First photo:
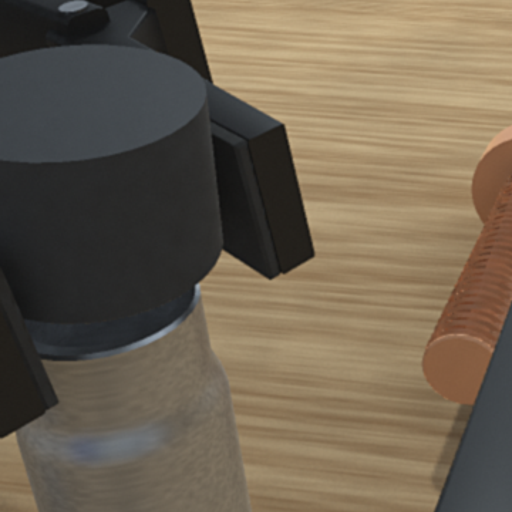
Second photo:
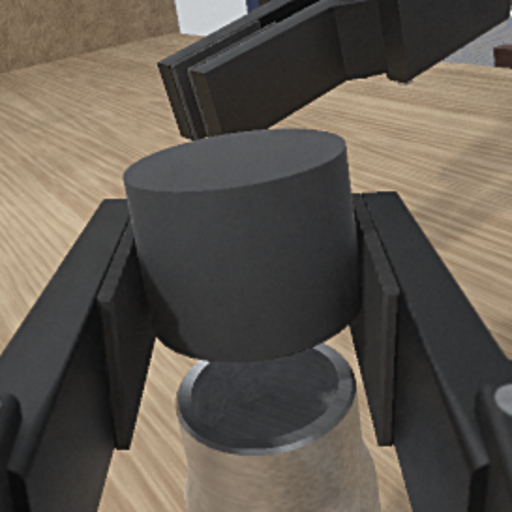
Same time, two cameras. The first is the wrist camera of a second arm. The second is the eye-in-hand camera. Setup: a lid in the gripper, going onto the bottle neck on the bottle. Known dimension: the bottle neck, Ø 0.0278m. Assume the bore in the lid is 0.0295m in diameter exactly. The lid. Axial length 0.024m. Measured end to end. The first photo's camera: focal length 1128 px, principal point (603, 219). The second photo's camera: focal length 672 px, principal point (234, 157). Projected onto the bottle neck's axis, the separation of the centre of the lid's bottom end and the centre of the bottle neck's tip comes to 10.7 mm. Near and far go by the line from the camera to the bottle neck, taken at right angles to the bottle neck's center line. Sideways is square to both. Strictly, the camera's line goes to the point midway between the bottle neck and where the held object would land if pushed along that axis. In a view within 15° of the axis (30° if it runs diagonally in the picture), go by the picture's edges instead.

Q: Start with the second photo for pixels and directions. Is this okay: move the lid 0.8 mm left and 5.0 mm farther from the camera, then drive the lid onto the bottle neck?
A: Not yet. That move goes the wrong way. Tilt the lid's upper end 5.1 deg closer to the camera, pivoting on its lower end. Move the lid 0.8 mm left and 5.0 mm closer to the camera. Then push it straight on.
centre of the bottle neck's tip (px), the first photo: (100, 301)
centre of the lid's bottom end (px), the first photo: (100, 252)
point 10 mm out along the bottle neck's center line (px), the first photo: (86, 243)
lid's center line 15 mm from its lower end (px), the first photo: (83, 160)
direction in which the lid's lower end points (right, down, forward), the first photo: [-0.09, 0.84, 0.54]
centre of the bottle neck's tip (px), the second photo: (264, 384)
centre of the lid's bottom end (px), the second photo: (256, 305)
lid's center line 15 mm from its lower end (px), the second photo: (242, 214)
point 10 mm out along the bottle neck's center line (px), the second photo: (255, 328)
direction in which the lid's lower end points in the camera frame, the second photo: [0.15, 0.96, 0.24]
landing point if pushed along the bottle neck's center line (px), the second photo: (266, 363)
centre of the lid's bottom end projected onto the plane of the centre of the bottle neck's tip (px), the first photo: (115, 316)

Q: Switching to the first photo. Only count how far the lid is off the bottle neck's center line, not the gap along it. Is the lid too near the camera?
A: Yes
